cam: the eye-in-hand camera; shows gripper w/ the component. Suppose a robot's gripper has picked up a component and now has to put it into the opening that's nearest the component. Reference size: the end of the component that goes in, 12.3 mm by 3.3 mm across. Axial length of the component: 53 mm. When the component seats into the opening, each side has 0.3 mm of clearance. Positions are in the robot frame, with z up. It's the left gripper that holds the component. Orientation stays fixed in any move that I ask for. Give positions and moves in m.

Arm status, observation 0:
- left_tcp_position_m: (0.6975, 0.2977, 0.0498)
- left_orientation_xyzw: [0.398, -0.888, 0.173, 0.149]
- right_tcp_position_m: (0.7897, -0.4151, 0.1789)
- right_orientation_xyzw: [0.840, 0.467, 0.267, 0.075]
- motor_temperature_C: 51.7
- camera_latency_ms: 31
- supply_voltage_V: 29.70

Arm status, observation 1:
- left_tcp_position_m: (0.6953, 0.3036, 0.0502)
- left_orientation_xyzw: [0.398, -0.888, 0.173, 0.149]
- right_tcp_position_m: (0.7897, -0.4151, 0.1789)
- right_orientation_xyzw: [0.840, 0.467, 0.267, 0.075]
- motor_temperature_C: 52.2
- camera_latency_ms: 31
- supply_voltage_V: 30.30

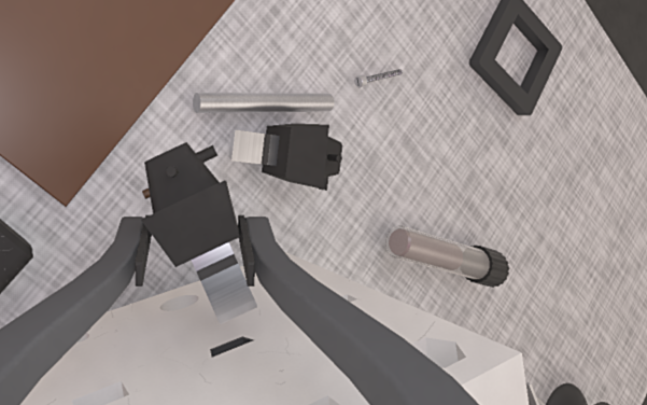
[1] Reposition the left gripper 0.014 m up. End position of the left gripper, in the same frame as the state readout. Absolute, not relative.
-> (0.6953, 0.3036, 0.0642)

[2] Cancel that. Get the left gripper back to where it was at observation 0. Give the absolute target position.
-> (0.6975, 0.2977, 0.0498)

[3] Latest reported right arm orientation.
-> [0.840, 0.467, 0.267, 0.075]
